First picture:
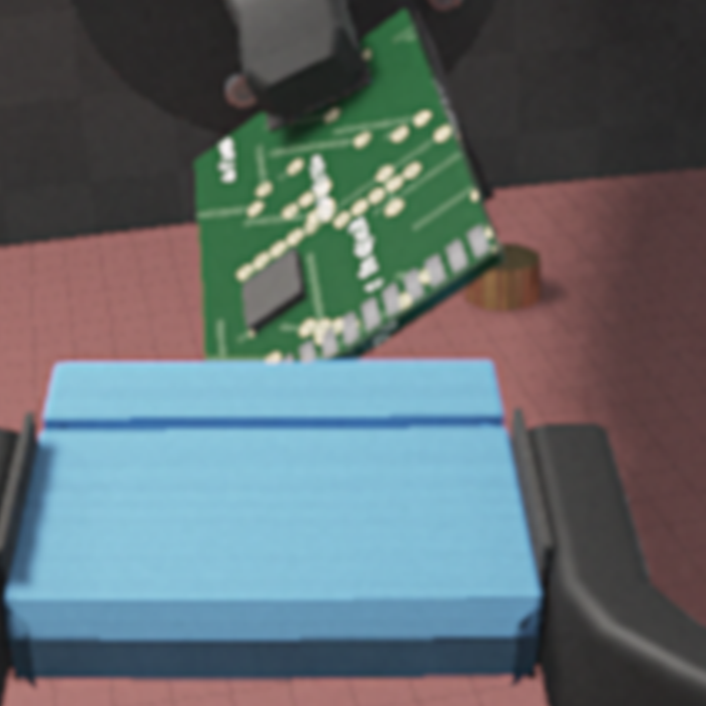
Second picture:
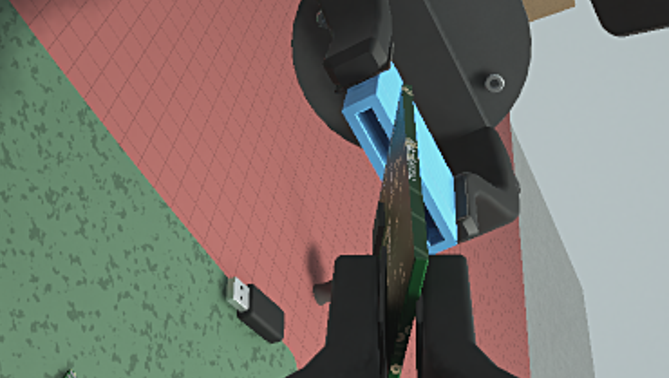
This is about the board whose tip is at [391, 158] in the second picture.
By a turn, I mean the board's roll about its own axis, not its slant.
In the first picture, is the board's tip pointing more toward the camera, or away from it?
toward
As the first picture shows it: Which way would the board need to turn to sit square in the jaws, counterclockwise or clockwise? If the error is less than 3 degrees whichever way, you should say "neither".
clockwise
